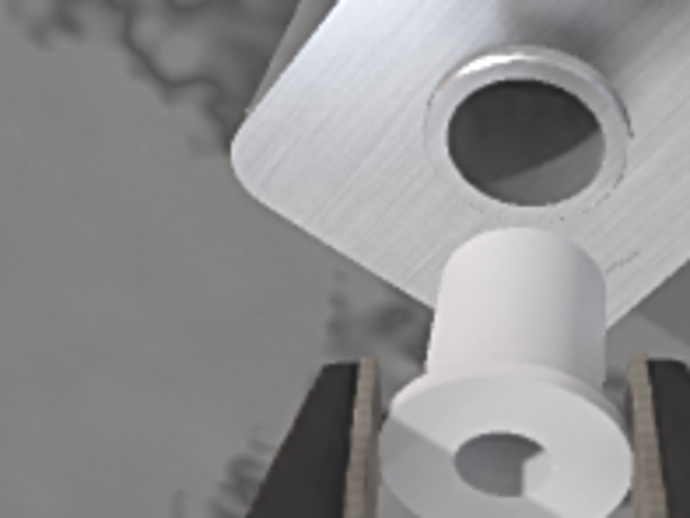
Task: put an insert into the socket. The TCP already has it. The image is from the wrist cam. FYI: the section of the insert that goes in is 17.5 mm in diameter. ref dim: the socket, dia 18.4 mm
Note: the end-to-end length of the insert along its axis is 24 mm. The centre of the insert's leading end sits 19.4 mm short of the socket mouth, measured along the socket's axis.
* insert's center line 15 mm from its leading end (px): x=512, y=393
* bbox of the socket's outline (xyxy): [446, 78, 605, 206]
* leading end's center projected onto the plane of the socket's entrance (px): x=541, y=179
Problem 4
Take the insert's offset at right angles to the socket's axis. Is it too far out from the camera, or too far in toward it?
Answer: Too far out from the camera, 4.7 mm.
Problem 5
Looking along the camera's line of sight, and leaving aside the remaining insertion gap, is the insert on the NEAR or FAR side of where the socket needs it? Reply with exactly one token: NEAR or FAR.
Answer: FAR
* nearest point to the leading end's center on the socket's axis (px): x=505, y=255
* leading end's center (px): x=523, y=291
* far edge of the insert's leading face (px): x=513, y=349
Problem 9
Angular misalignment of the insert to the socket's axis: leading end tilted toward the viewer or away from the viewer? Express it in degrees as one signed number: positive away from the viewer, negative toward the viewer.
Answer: +2
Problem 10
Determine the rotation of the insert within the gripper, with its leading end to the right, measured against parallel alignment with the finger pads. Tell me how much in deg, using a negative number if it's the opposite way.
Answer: +5
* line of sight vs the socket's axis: 37 degrees
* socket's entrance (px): x=525, y=144
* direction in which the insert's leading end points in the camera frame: [0.09, -0.50, 0.86]
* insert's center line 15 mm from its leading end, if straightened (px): x=506, y=395
